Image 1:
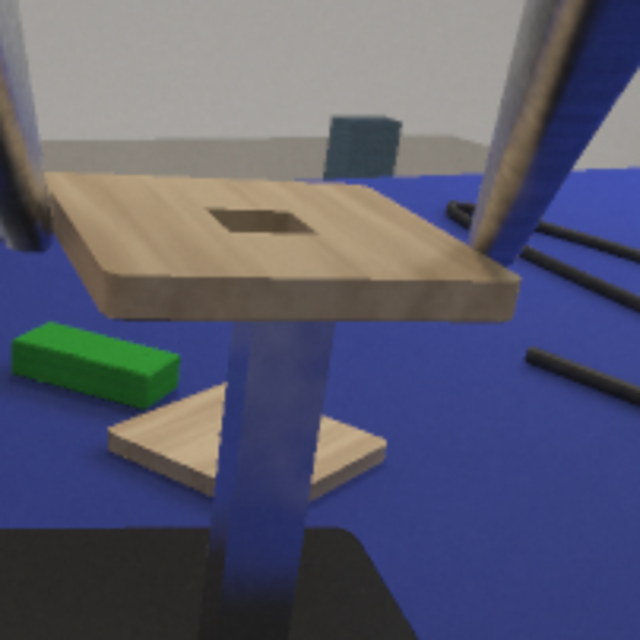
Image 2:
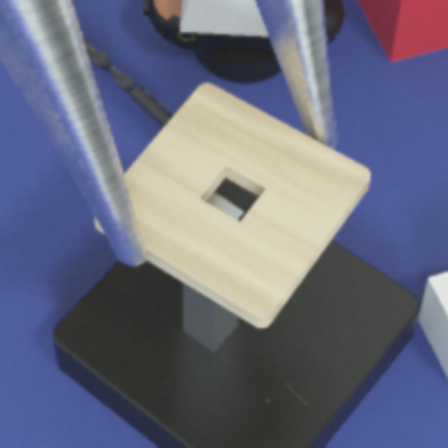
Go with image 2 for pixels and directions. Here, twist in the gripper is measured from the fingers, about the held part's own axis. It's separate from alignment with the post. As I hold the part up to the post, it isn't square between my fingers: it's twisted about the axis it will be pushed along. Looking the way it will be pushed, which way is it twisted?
Counterclockwise
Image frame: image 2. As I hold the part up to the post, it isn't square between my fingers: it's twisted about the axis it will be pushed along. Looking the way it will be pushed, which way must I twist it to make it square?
Clockwise
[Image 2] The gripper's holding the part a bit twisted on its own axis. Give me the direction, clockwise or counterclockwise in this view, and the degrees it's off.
Counterclockwise, 18°
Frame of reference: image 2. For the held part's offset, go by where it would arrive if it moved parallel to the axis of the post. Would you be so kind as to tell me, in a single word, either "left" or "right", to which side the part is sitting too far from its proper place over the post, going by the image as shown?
right
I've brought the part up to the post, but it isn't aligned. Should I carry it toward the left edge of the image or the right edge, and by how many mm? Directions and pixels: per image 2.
The left edge, 4.1 mm
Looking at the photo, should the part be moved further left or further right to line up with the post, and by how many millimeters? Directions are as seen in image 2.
Further left, 4.1 mm
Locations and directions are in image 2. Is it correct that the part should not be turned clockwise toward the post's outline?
No
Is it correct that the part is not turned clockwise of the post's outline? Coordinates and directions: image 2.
Yes
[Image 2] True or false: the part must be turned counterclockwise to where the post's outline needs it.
False
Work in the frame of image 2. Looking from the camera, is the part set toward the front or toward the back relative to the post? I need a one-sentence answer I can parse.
It is set toward the back.
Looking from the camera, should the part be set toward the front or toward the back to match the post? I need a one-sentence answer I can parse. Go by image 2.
It should be set toward the front.
